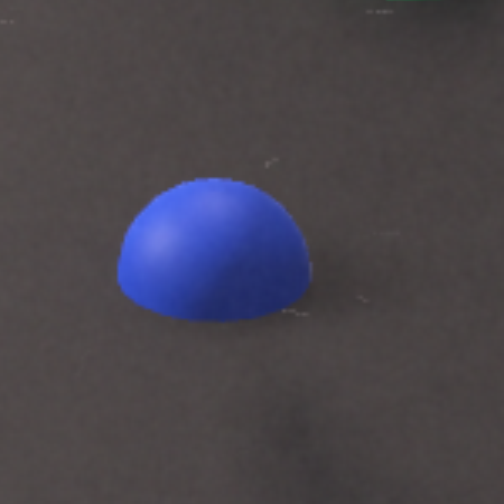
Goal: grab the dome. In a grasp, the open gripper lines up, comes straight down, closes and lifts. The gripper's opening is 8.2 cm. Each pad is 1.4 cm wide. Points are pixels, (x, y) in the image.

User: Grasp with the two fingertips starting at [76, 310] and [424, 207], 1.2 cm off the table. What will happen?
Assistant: It slips out of the fingers as they lift.
